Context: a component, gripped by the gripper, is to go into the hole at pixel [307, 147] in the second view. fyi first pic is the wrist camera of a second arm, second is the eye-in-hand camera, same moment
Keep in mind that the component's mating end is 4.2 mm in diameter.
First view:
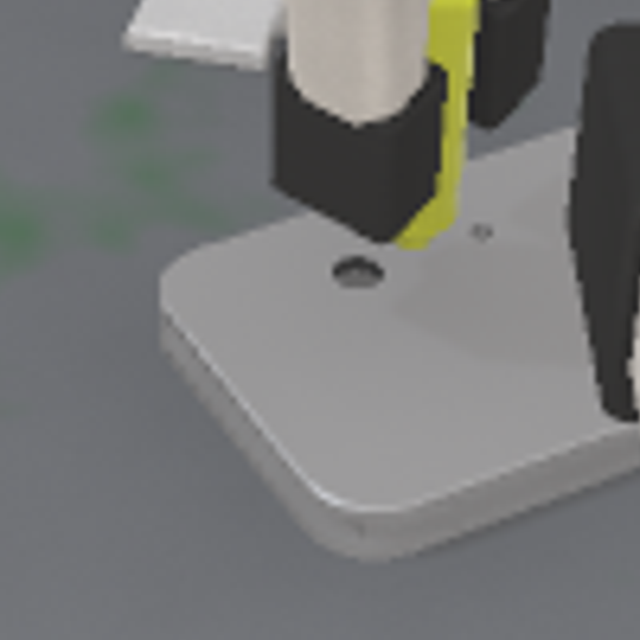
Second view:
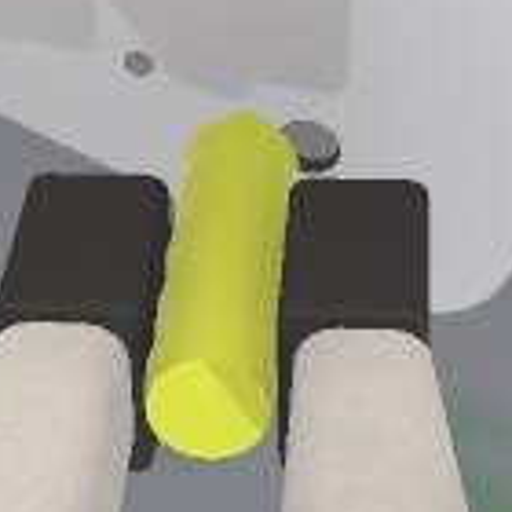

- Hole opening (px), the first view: [357, 272]
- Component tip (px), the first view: [412, 236]
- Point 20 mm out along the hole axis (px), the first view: [366, 113]
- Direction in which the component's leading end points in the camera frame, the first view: [0.02, 0.66, 0.75]
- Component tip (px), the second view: [245, 133]
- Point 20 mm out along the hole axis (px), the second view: [251, 311]
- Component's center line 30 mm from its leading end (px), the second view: [213, 368]
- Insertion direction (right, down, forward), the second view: [0.17, -0.66, 0.73]
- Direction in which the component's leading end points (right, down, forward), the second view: [0.01, -0.59, 0.81]
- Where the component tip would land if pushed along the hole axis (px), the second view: [256, 103]
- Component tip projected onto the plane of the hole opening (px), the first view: [410, 267]
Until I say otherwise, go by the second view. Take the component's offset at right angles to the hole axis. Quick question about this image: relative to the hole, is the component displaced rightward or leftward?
It's displaced leftward.
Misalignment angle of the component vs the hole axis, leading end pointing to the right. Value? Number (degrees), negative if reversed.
-6.9
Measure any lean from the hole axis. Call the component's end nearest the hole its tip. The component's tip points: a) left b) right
a
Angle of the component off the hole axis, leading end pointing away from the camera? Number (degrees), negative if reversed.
8.5
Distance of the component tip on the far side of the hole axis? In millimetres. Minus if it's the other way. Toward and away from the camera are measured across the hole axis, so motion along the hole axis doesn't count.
-2.4
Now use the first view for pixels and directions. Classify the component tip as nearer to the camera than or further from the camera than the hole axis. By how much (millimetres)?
Further, 1.4 mm
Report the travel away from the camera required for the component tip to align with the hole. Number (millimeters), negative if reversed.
-1.4
